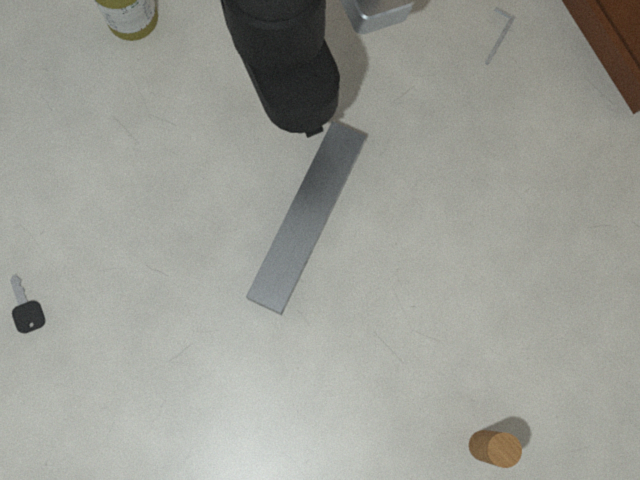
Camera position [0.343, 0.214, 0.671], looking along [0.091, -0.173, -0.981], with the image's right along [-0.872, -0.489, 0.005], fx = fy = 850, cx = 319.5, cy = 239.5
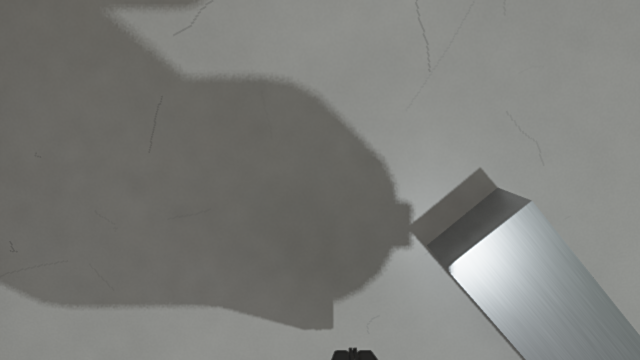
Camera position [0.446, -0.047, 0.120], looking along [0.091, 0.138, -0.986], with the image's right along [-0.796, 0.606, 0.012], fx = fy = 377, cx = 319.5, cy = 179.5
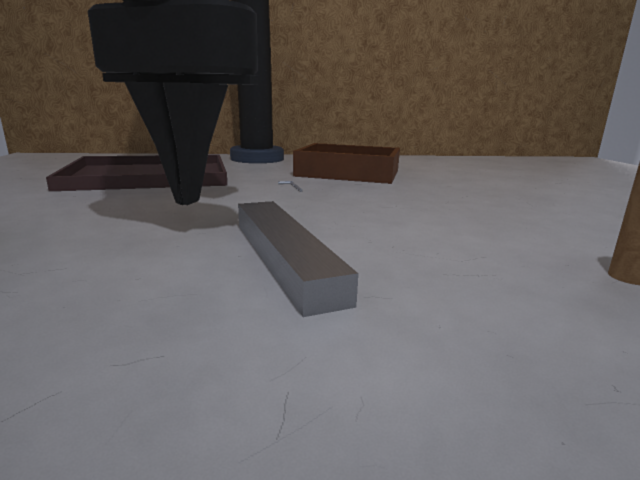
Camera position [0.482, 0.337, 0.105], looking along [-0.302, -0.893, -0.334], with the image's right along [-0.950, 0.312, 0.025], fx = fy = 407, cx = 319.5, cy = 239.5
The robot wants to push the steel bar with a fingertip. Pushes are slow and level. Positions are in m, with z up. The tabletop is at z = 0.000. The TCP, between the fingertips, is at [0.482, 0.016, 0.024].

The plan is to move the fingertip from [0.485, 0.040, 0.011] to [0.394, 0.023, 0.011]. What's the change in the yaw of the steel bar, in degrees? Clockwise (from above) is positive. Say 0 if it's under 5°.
32
